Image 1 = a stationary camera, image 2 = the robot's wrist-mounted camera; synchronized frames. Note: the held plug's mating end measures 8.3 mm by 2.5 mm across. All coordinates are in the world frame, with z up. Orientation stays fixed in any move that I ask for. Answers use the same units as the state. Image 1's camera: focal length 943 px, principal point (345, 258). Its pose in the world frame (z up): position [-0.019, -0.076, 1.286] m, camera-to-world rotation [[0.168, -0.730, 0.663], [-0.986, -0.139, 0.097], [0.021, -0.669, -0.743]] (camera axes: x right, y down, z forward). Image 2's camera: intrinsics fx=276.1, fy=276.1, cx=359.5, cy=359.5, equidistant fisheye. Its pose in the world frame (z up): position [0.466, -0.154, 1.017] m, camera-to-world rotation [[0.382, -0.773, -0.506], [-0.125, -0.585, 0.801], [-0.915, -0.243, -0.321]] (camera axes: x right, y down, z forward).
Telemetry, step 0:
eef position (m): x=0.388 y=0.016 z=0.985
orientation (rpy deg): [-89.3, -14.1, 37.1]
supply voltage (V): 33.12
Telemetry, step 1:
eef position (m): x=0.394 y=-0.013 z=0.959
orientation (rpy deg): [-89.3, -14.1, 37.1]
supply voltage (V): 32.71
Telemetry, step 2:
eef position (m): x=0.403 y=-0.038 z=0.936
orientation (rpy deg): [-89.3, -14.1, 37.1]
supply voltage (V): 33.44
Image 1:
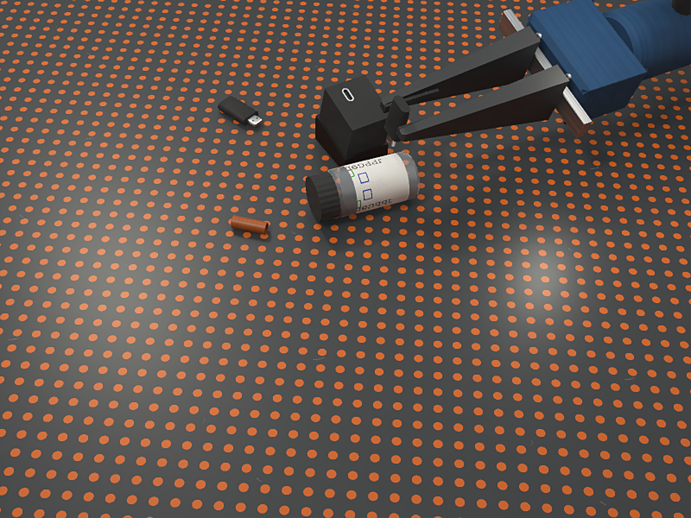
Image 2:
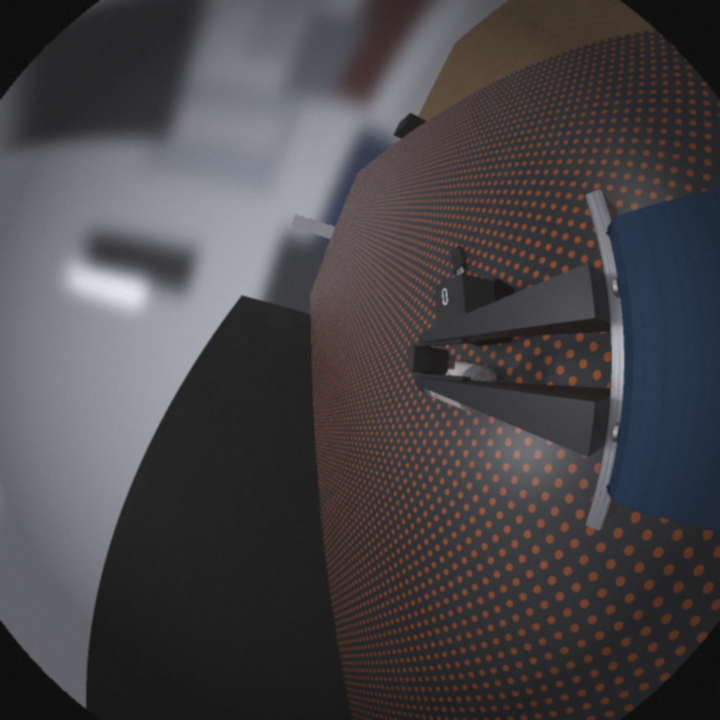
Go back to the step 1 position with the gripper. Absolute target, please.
x=0.394 y=-0.013 z=0.959
